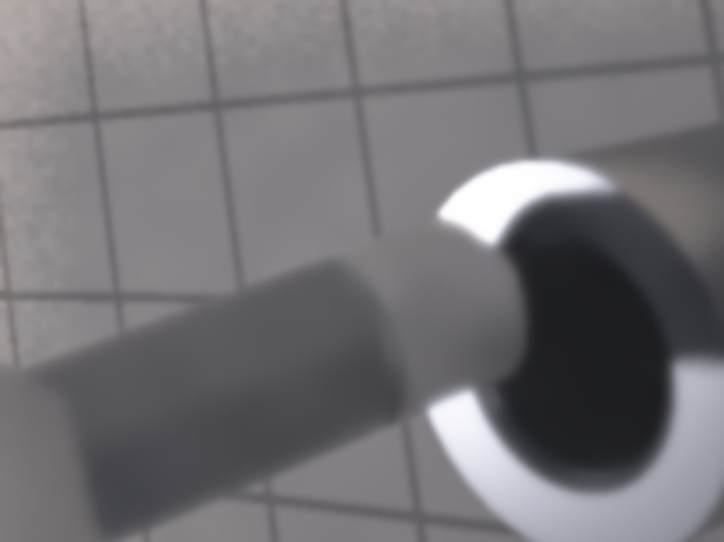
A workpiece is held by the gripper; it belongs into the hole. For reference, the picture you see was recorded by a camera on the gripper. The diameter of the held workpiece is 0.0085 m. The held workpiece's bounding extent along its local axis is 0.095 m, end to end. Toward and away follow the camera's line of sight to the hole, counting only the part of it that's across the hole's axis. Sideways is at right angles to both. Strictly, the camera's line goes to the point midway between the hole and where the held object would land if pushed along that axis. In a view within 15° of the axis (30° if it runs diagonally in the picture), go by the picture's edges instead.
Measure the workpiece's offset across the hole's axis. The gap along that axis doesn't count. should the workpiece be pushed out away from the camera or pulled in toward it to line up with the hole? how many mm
pulled in toward the camera, 1.2 mm

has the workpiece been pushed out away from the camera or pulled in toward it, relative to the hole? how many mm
pushed out away from the camera, 1.2 mm

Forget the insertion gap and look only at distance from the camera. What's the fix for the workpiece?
Move it toward the camera.

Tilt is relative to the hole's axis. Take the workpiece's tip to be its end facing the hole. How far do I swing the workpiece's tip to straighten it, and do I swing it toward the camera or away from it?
14°, away from the camera

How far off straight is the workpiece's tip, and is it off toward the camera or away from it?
14°, toward the camera

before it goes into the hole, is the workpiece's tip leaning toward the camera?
yes

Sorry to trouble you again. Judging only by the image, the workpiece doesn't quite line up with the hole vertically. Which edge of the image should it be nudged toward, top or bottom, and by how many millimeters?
Bottom, 4.4 mm

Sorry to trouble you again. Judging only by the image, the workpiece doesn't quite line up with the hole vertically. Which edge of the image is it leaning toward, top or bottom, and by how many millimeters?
Top, 4.4 mm

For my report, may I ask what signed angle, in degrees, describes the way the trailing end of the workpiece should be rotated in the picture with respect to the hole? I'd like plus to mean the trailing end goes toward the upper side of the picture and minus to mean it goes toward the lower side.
+4°
